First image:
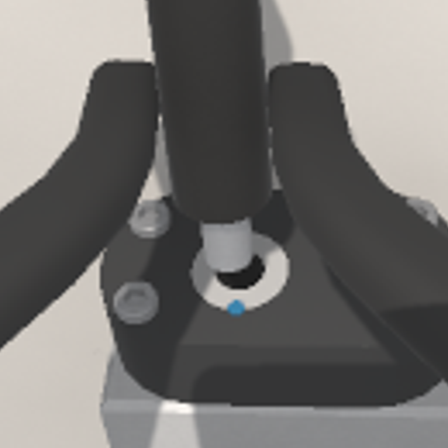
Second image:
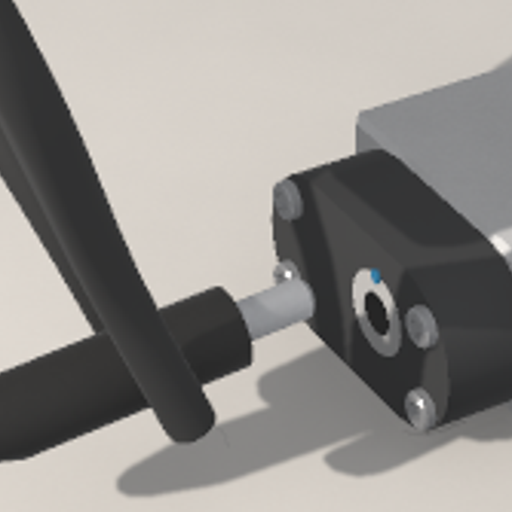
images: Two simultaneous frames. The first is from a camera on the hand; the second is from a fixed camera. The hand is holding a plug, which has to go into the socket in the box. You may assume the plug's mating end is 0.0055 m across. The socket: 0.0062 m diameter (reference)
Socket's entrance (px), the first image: [239, 269]
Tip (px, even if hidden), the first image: [229, 259]
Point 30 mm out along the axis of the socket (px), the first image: [215, 94]
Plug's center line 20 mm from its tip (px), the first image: [215, 125]
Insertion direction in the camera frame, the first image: [0.11, 0.75, 0.65]
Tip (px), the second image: [308, 295]
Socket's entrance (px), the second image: [376, 313]
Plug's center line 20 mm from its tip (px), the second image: [167, 352]
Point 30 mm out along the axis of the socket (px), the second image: [170, 384]
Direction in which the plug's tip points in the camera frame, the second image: [0.81, -0.34, 0.48]
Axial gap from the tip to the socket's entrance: 10 mm
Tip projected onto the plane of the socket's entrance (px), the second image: [376, 272]
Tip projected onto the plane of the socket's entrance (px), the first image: [237, 312]

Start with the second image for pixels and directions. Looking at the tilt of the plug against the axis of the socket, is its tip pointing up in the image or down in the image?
Up

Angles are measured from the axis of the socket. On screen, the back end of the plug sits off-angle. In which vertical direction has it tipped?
Down

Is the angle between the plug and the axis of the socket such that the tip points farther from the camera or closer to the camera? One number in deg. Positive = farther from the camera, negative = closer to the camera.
-4

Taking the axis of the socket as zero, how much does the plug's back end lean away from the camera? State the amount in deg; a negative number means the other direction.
4

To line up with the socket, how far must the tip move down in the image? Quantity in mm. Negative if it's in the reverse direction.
5

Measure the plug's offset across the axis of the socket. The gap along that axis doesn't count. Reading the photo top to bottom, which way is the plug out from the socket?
Toward the top

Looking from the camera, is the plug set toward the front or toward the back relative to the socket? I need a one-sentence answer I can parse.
It is set toward the front.

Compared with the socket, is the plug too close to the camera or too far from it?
Too close
